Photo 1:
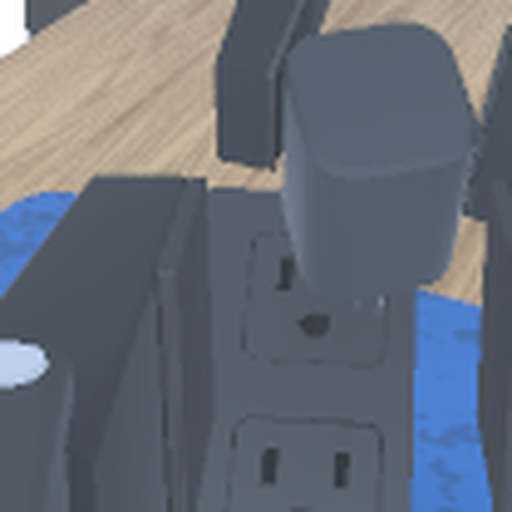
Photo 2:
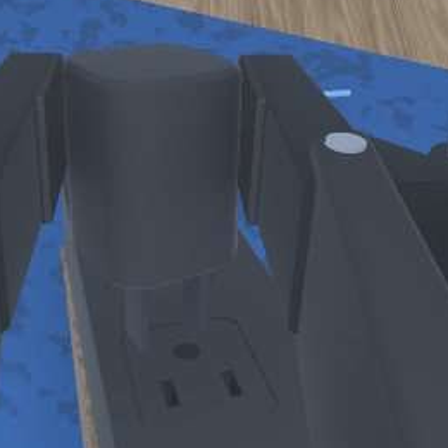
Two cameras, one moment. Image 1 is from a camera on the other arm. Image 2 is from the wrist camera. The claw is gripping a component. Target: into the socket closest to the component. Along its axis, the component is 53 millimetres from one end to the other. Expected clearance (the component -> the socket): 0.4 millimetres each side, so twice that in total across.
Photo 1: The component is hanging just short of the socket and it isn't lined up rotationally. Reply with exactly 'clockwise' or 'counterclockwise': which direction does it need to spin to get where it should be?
clockwise
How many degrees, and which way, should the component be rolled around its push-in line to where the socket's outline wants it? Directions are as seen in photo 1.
17° clockwise.
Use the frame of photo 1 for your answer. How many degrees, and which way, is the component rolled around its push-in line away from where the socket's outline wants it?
17° counterclockwise.
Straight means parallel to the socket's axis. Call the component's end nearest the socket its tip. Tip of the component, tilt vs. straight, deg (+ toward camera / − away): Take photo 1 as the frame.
-3°
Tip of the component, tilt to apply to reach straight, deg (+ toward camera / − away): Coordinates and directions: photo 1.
3°
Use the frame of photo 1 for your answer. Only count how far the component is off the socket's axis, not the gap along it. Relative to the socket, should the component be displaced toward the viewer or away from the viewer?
Away from the viewer
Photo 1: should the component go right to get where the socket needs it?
no
